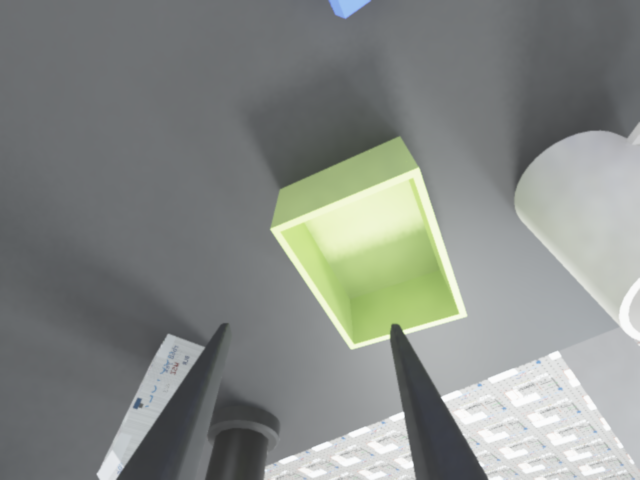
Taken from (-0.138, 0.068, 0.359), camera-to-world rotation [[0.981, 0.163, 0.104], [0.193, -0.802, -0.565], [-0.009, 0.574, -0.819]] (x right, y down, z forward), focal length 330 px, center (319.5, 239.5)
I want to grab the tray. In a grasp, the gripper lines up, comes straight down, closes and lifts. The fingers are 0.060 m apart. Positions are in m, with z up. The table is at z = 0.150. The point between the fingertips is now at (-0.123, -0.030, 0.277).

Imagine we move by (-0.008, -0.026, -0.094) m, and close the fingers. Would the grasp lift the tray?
Yes.

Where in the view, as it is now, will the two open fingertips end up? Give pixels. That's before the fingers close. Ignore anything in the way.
(249, 238) and (341, 238)

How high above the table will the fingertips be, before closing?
0.033 m

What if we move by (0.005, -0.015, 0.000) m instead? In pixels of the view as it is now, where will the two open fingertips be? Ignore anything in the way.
(241, 355) and (390, 356)

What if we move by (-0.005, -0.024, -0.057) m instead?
(242, 274) and (350, 274)
